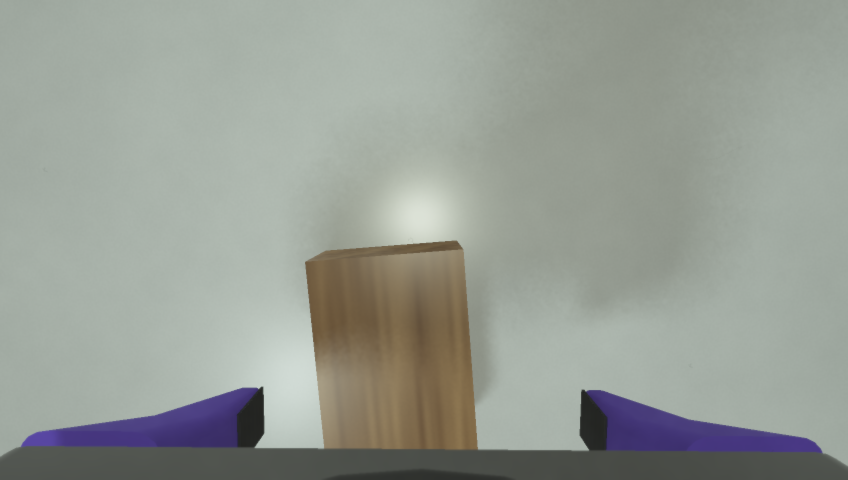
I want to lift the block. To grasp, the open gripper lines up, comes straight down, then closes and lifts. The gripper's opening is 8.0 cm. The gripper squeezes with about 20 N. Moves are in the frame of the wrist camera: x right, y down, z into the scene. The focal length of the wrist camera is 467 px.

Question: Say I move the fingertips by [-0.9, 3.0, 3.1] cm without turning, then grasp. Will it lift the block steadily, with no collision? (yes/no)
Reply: no

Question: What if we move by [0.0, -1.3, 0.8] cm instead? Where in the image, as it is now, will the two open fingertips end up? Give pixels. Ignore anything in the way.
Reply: [274, 351] and [570, 353]

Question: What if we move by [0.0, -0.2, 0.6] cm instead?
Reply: [271, 396] and [572, 398]
